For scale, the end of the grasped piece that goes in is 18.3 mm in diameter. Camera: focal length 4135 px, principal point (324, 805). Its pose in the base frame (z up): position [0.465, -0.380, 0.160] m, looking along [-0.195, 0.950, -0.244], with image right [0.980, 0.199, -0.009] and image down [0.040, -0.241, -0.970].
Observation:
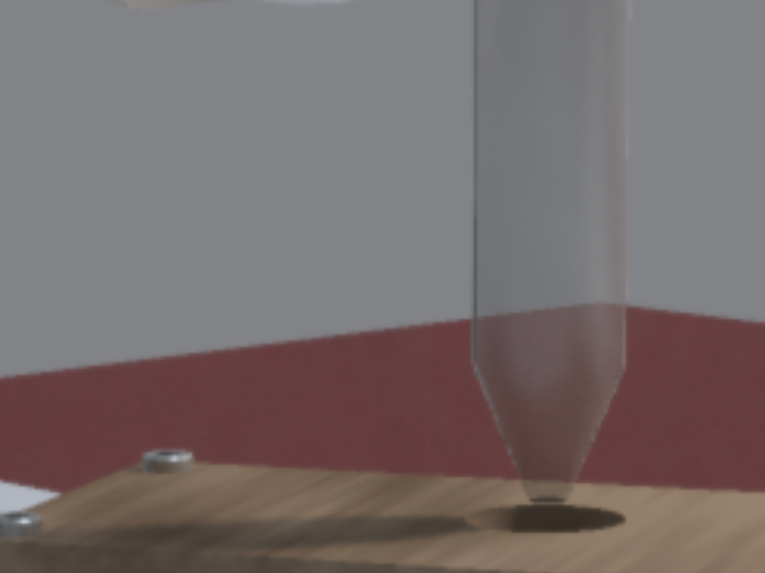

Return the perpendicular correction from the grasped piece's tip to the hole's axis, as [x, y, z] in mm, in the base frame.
[-0.4, 0.1, 0.0]
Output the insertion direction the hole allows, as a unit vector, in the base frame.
[0.00, 0.00, -1.00]
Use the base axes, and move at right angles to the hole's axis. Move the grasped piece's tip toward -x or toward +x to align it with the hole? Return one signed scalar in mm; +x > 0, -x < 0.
-0.4
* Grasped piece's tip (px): (548, 500)
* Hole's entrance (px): (545, 518)
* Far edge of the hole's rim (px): (545, 504)
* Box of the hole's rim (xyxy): [464, 504, 625, 533]
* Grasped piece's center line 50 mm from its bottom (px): (551, 81)
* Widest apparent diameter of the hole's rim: 161 px
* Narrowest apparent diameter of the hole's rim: 29 px
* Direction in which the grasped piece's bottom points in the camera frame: [0.01, 0.97, 0.24]
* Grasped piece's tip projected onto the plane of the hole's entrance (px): (548, 519)
